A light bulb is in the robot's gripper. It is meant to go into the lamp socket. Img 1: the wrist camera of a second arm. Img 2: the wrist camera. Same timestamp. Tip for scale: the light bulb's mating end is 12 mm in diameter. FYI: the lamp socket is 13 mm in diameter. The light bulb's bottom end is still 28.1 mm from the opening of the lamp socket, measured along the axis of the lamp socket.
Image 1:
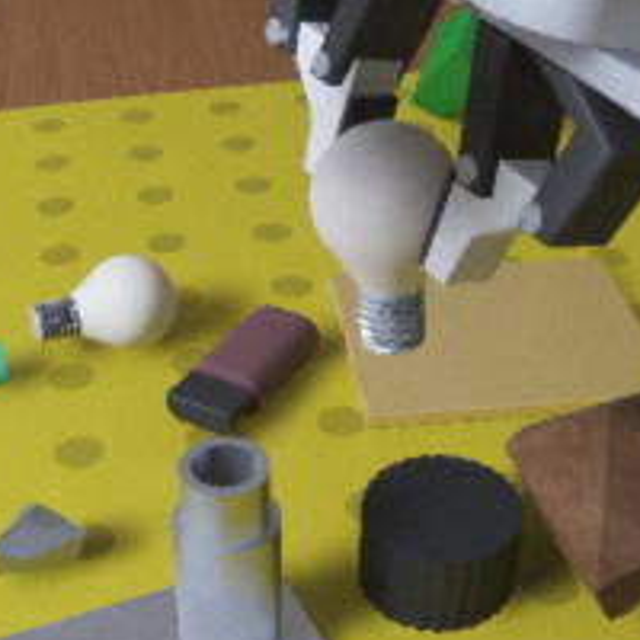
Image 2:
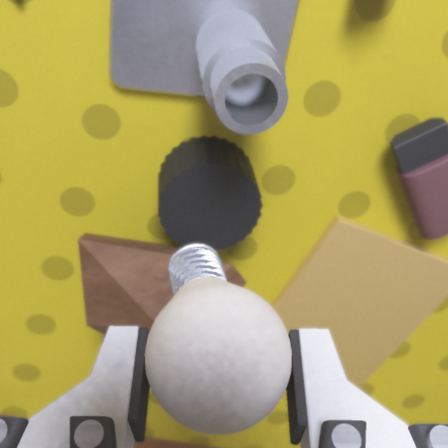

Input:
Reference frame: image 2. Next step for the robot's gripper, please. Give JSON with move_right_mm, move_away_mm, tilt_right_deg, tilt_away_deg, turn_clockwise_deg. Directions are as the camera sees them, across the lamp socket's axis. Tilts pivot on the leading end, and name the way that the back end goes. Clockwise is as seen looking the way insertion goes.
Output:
{"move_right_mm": 20.7, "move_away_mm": -23.6, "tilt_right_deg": -6, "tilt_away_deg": -1, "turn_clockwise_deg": 0}
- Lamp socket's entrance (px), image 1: (224, 465)
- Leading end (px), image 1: (393, 339)
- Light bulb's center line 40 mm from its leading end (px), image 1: (384, 129)
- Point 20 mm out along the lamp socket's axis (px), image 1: (220, 380)
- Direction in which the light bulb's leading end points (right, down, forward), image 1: [0.12, 0.83, 0.55]
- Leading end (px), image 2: (194, 263)
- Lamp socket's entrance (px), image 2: (251, 100)
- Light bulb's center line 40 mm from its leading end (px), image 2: (233, 414)
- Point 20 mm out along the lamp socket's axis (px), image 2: (265, 135)
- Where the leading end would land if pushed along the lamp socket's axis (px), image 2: (188, 198)
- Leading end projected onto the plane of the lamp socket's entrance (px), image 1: (387, 461)
